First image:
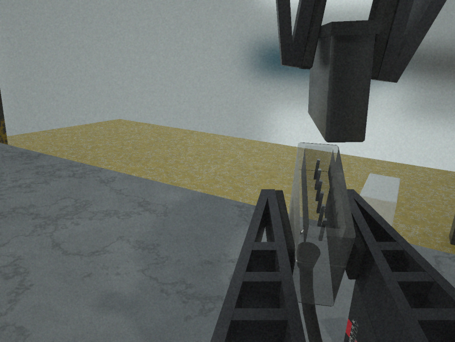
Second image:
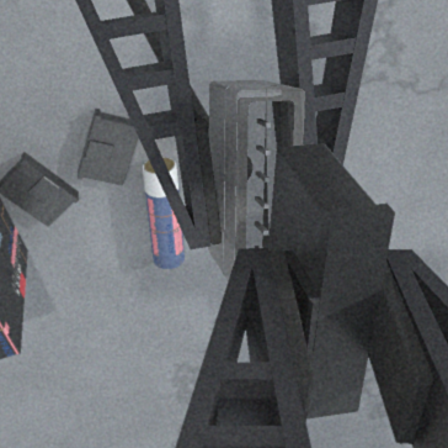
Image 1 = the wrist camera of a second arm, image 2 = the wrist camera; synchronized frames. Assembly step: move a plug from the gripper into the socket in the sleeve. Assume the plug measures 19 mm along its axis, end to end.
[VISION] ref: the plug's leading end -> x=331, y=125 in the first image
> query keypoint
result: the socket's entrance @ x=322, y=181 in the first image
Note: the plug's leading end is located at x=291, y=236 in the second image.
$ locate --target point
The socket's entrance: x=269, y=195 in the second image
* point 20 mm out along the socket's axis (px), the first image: x=339, y=99
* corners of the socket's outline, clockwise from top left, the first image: x=304, y=145, x=332, y=147, x=346, y=229, x=309, y=225
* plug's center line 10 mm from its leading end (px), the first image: x=334, y=75
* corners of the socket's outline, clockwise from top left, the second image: x=248, y=101, x=294, y=100, x=288, y=282, x=245, y=284
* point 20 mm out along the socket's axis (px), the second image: x=309, y=227
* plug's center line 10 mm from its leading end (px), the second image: x=317, y=278
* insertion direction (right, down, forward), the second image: [-0.10, -0.25, 0.96]
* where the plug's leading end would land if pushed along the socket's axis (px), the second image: x=268, y=215
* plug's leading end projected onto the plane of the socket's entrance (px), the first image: x=321, y=172

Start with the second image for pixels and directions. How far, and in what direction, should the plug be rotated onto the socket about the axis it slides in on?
3 degrees clockwise

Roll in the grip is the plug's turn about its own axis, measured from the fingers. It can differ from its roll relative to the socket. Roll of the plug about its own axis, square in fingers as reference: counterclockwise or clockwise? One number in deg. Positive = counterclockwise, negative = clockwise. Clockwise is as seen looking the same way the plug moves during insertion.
+1

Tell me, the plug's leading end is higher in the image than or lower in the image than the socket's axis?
lower

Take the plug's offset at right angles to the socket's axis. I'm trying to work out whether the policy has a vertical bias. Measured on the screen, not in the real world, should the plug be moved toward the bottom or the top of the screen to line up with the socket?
Top

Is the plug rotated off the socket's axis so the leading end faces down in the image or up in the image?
up

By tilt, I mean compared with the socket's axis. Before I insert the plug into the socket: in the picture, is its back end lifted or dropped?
Dropped

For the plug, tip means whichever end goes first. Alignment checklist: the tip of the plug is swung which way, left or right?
left

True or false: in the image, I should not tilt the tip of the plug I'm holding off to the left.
True
